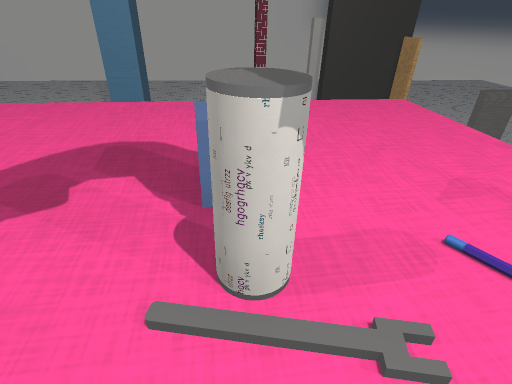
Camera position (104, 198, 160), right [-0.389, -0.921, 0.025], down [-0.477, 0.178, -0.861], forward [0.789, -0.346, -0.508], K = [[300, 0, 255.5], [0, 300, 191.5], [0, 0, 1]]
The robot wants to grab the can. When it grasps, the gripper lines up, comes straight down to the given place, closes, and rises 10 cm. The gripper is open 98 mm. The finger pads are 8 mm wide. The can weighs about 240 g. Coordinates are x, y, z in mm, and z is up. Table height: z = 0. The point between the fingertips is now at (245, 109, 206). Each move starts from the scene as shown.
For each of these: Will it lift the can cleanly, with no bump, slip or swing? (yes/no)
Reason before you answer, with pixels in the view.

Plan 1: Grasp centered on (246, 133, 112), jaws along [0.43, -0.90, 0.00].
Open fingertips: (186, 143) and (311, 103)
Their height above the table: 112 mm
Way in: clear.
The fingers overlap it by 22 mm from their tips.
Width at the pads: 52 mm
Once gripped, the pads press on it head-on.
Weight: about 240 g
Center of mass: (255, 191), 3 mm horizontally from the middle of where it's gripped
The pads can hold that.
Answer: yes

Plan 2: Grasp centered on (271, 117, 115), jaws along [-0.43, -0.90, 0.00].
Open fingertips: (189, 97) and (349, 103)
Their height above the table: 115 mm
Way in: clear.
The fingers overlap it by 19 mm from their tips.
They meet a corner or a slope.
That's too steep for friction to hold.
Answer: no

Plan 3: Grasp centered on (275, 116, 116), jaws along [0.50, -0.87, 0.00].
Open fingertips: (212, 113) and (307, 85)
Their height above the table: 116 mm
Way in: a finger hits the can at (216, 79).
Answer: no
